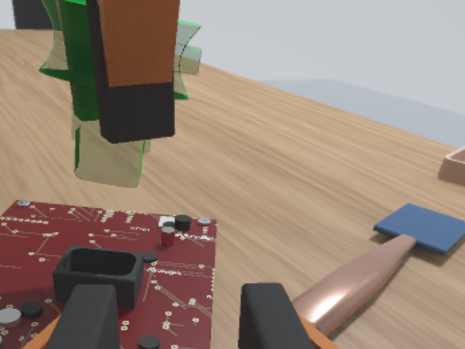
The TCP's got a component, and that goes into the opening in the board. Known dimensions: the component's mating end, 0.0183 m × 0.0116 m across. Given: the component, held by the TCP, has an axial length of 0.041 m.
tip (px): (108, 177)
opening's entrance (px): (100, 261)
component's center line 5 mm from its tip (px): (109, 160)
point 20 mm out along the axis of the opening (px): (97, 198)
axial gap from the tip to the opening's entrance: 23 mm
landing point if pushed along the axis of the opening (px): (110, 246)
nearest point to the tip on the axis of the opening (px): (96, 189)
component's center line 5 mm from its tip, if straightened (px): (107, 159)
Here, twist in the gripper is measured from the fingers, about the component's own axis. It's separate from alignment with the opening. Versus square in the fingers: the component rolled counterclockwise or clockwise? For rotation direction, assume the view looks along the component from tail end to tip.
clockwise
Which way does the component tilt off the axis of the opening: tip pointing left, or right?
left
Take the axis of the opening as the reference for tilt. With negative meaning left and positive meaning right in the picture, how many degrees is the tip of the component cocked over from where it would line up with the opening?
-6°
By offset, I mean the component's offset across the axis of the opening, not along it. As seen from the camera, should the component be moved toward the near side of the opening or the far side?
near
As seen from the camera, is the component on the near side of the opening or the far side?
far
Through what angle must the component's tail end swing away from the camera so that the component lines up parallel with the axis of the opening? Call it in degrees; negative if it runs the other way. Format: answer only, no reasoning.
1
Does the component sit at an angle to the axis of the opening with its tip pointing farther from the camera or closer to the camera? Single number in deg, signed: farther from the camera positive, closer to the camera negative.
1
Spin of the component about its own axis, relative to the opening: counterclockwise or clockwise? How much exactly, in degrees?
counterclockwise, 4 degrees
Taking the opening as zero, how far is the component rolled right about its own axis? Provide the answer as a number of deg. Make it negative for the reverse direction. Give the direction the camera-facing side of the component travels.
4
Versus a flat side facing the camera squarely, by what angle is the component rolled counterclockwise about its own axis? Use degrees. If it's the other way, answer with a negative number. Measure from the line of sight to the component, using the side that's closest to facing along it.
-7
